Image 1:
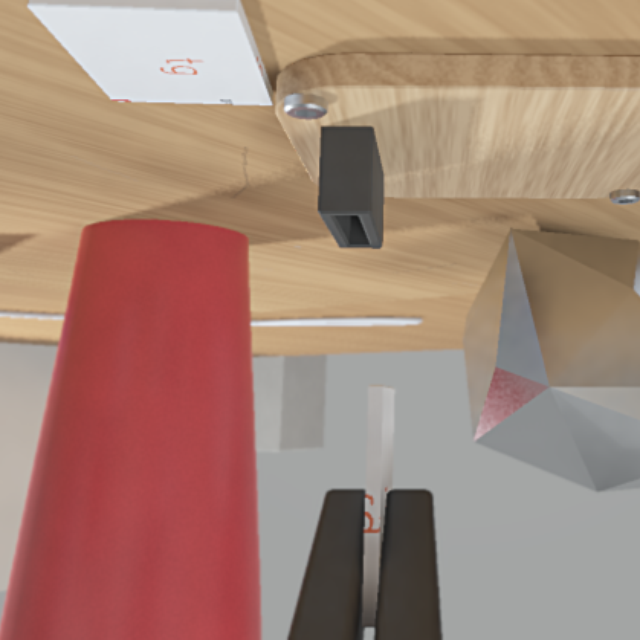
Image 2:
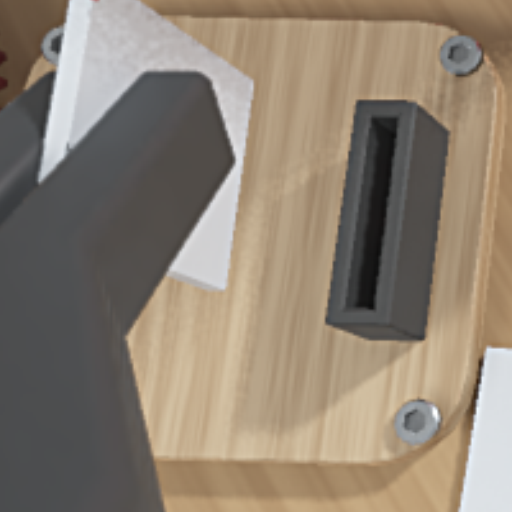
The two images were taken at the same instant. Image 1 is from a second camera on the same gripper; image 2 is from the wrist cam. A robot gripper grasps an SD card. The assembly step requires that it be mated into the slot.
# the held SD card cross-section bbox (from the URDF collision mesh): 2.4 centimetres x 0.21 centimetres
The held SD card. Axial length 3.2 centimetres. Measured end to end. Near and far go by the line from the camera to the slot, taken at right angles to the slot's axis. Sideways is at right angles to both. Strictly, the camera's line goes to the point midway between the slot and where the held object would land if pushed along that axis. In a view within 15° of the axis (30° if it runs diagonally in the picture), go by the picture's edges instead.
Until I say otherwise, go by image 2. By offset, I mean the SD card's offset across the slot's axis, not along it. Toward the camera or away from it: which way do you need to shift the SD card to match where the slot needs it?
Toward
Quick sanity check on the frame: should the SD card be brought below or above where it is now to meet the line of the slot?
Above
